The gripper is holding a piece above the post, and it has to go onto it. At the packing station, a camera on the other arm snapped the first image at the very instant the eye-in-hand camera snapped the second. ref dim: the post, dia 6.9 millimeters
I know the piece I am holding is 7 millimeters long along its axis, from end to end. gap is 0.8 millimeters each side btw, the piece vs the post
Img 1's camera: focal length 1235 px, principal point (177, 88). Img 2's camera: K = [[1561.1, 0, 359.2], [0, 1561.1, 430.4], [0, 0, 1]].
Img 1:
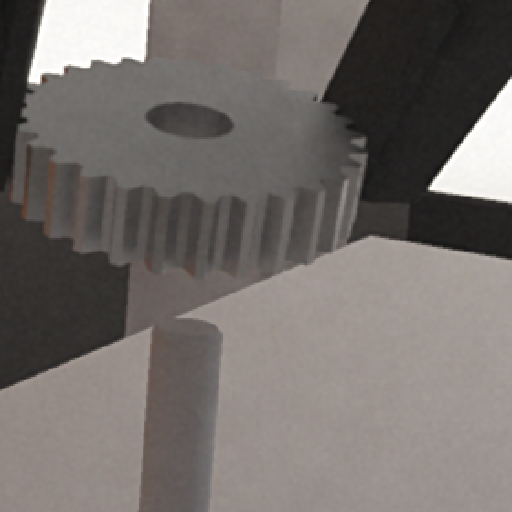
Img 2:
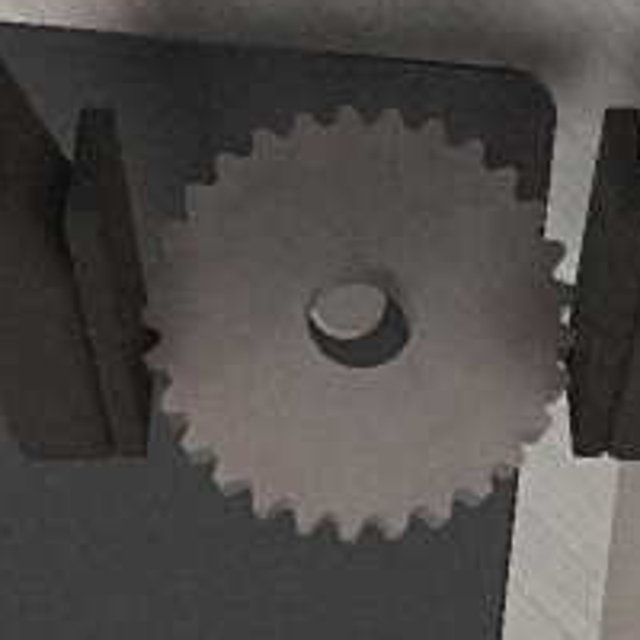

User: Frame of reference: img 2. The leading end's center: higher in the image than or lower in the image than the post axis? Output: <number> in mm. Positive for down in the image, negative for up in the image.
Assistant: 2.2
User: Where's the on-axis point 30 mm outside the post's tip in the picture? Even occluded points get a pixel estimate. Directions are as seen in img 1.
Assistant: (210, 15)
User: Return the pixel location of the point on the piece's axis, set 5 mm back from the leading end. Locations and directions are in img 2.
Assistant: (359, 321)
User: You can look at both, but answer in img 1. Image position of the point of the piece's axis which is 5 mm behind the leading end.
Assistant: (187, 141)
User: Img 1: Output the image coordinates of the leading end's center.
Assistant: (181, 188)
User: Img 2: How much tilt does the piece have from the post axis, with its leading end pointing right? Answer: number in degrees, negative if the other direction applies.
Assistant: -2
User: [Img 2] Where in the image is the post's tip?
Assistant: (346, 300)
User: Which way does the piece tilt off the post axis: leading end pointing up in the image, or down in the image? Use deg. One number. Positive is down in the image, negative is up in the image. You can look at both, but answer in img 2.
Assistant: 16
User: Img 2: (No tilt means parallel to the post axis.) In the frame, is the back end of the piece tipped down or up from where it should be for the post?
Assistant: up
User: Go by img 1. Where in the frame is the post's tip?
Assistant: (187, 326)
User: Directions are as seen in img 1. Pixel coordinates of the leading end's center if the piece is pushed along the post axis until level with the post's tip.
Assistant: (171, 319)
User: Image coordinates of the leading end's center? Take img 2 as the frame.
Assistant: (357, 335)
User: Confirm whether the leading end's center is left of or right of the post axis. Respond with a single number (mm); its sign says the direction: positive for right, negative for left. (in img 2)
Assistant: 1.0
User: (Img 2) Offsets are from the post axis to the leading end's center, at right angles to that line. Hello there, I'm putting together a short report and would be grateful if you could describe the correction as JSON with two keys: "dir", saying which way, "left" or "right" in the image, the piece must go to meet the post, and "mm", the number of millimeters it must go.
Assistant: {"dir": "left", "mm": 1.0}
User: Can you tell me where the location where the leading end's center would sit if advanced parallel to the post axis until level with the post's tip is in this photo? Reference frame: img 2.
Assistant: (357, 325)
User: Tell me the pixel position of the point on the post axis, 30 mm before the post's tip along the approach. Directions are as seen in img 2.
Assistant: (343, 320)
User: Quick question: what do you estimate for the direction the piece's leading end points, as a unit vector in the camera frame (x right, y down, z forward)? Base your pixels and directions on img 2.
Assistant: [-0.03, 0.16, 0.99]
